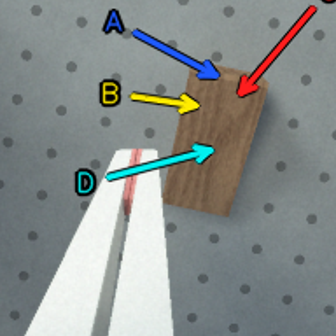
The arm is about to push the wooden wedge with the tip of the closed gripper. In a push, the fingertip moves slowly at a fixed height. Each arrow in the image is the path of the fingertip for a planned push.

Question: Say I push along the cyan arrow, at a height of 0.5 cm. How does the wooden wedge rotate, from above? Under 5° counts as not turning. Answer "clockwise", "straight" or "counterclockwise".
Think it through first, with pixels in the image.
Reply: The push goes from (108, 177) to (210, 150).
In the image, it goes mostly right.
The center of mass is at (215, 124).
The push's line passes below the center of mass.
Pushing right, below the center of mass, turns it counterclockwise.
Answer: counterclockwise
